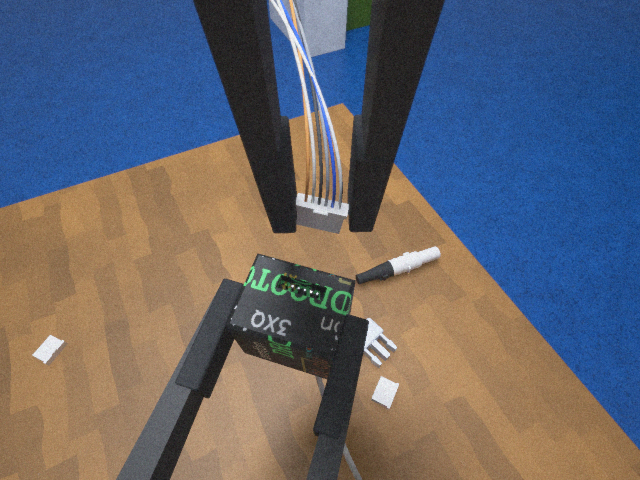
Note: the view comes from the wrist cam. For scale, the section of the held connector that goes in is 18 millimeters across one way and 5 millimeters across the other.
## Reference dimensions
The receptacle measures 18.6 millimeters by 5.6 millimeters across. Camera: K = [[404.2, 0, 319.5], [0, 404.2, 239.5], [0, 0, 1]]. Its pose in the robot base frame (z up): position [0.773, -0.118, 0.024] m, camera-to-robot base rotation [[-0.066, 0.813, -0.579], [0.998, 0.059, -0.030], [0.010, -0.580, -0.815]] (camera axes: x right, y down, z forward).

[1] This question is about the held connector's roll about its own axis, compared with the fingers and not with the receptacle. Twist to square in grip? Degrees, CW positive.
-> -11.3°
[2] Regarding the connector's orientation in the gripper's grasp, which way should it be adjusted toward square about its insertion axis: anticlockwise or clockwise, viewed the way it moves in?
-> Anticlockwise
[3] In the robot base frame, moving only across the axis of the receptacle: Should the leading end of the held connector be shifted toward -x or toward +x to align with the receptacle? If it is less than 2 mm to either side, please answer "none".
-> +x
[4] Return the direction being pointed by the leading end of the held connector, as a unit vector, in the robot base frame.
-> [-0.11, -0.11, -0.99]
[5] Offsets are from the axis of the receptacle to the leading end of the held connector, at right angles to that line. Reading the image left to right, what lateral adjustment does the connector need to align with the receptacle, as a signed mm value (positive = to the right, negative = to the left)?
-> -8.2 mm
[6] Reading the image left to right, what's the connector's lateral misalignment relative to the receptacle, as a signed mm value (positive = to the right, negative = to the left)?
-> +8.2 mm
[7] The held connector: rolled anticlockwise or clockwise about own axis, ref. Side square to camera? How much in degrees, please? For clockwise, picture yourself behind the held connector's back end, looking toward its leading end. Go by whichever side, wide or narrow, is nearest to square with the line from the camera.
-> clockwise, 0.2 deg
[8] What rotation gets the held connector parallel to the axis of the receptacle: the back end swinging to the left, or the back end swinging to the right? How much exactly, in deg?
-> left, 7.3 deg
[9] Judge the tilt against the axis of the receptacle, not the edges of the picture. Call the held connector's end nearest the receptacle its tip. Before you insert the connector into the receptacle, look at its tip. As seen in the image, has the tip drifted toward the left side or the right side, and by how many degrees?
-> The left side, 7.3 degrees
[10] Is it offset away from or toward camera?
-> Away
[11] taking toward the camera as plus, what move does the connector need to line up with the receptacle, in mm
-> +25.1 mm
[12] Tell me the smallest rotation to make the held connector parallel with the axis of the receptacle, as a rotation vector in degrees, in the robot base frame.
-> [7, 0, -1]
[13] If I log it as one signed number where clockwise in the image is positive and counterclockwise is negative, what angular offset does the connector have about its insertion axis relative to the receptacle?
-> -6.5°
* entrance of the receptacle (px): (301,287)
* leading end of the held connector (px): (317,224)
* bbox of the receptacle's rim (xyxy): [275, 274, 327, 301]
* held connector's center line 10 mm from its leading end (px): (320,210)
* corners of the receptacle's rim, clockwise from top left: (280,274), (327,287), (322,301), (275,287)
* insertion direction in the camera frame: [0.01, 0.49, 0.87]
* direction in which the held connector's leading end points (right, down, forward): [-0.12, 0.47, 0.87]
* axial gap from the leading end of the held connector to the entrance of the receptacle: 3.5 mm
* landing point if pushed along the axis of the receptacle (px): (318,228)
